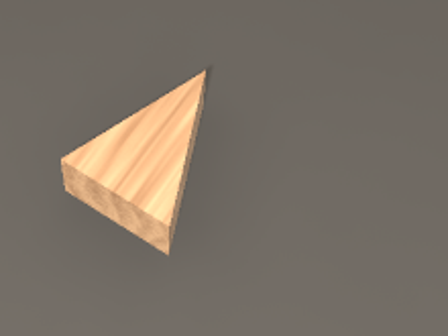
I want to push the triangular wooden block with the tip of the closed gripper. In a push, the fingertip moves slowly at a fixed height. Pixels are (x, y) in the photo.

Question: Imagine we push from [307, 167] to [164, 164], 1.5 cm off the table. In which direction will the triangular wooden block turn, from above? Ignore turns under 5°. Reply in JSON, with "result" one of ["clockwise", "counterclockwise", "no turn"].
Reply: {"result": "no turn"}
